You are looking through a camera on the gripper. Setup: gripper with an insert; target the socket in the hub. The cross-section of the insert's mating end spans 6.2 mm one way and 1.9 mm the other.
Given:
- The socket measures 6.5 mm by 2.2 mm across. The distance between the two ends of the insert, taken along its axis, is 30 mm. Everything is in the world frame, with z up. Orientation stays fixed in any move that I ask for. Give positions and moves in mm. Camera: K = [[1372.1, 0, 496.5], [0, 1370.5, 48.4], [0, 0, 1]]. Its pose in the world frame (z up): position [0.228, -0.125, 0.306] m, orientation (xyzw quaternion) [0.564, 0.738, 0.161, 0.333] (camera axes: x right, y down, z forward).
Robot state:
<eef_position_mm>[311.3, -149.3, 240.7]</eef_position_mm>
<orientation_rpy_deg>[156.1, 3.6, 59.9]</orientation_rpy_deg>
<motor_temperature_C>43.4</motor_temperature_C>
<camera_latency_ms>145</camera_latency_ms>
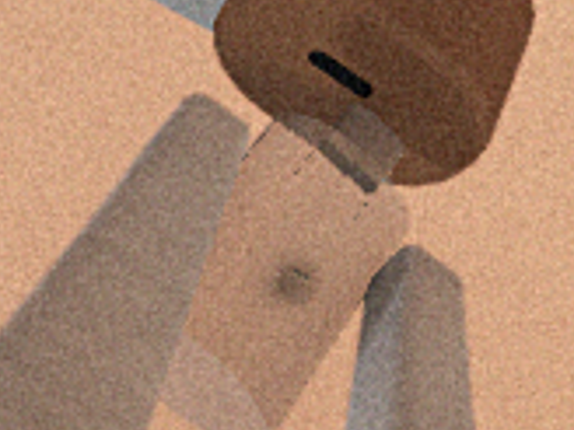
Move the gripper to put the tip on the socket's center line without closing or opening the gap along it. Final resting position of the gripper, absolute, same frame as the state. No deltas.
[309.0, -153.7, 241.0]
